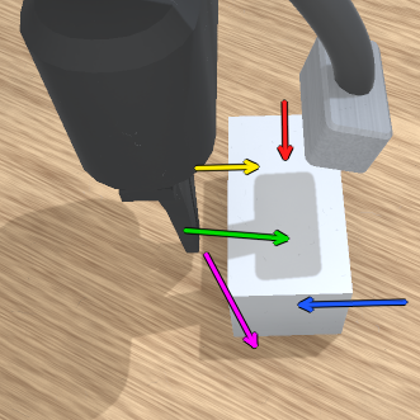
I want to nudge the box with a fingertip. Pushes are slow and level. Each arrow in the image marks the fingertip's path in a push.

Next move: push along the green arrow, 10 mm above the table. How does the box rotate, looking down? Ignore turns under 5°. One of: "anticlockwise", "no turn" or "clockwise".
no turn

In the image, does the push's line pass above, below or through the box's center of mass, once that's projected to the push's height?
Through it

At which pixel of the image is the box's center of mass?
(284, 224)

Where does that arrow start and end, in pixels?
From (185, 230) to (286, 238)
